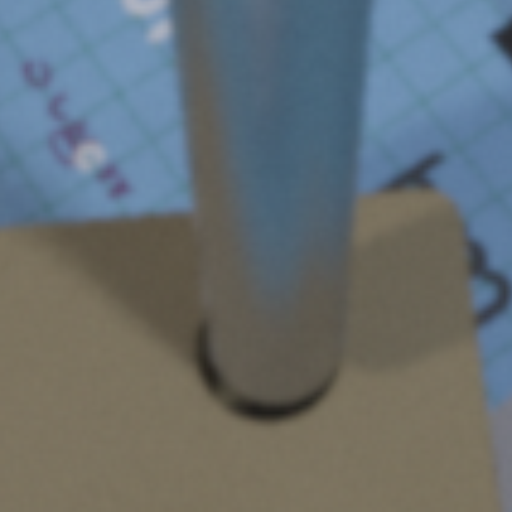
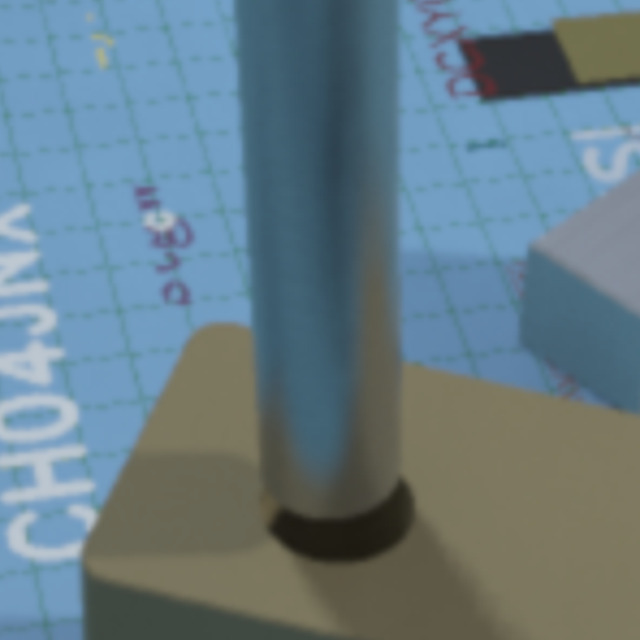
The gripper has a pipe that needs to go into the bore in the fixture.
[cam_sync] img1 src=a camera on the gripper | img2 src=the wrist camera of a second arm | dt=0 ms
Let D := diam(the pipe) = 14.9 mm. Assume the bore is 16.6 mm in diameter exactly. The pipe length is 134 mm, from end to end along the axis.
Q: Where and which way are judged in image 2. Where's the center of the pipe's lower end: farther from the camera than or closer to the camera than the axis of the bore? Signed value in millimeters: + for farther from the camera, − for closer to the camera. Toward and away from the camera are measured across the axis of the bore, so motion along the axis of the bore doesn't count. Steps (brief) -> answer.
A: Image 2: bottom at (330, 464), bore at (338, 506)
Image 1: bottom at (276, 336), bore at (268, 348)
Let g be the gap along the axis, d the offset away from image 2's camera, and s the offset to the right in image 2
s ≈ -1.0 mm
In image 2 it looks 4.3 mm out along the axis: 0.69 g + 0.72 d = 4.3
In image 1 it looks 1.1 mm out along the axis: 0.25 g - 0.95 d - 0.16 s = 1.1
Solving: g = 5.7 mm, d = 0.5 mm
Answer: 0.5
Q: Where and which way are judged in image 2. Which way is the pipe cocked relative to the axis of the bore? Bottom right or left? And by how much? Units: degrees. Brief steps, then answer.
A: Bottom at (330, 464)
50 mm back along its center line: (319, 98)
If it were straight, that would be at (349, 84)
The difference has a component of 28.5 px left
At about 10.8 px/mm, that's 28.5 / 10.8 = 2.6 mm
Its top leans asin(2.6 / 50) = 3° that way, so its bottom points right
Answer: 3° right
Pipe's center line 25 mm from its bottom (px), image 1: (274, 254)
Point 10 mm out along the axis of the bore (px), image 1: (264, 324)
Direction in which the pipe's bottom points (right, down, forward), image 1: [0.01, 0.51, 0.86]
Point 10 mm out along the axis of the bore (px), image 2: (341, 438)
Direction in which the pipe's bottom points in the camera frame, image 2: [-0.05, 0.73, 0.68]
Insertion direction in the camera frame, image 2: [-0.10, 0.76, 0.65]
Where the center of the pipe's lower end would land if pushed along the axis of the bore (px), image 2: (328, 502)
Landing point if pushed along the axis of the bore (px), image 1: (278, 349)
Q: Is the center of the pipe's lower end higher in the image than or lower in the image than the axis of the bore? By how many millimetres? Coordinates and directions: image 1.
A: 0.2 mm lower
